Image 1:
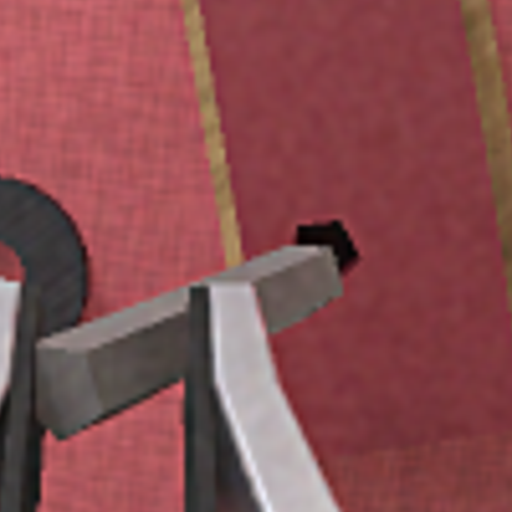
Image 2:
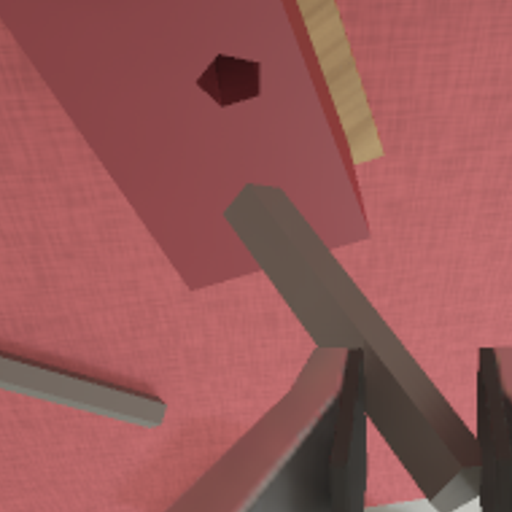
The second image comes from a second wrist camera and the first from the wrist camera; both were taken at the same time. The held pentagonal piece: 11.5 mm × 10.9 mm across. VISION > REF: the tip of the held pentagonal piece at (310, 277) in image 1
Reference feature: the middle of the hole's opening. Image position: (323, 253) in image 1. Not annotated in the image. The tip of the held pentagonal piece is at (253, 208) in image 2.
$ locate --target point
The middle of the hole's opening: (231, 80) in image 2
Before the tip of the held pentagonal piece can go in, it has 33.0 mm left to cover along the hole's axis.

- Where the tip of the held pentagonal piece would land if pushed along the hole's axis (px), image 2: (231, 79)
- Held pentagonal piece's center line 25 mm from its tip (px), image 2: (320, 298)
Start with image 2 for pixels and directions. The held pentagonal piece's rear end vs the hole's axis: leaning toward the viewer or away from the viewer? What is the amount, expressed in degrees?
5.7 deg toward
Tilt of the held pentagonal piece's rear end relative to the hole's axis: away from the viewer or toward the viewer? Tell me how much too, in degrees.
5.7 deg toward
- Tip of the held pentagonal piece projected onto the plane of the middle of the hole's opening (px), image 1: (322, 254)
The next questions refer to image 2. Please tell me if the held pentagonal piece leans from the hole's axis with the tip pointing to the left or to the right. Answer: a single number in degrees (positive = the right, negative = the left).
-19.7
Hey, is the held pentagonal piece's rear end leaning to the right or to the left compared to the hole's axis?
Right
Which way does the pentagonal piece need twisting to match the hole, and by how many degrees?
Counterclockwise, 10.3°
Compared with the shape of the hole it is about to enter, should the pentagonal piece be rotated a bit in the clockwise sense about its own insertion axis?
No
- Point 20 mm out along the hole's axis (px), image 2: (243, 155)
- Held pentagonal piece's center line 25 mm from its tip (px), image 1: (236, 311)
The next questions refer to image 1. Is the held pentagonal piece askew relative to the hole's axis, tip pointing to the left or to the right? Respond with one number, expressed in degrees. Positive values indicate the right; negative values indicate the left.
+19.9
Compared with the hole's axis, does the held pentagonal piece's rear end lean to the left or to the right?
Left
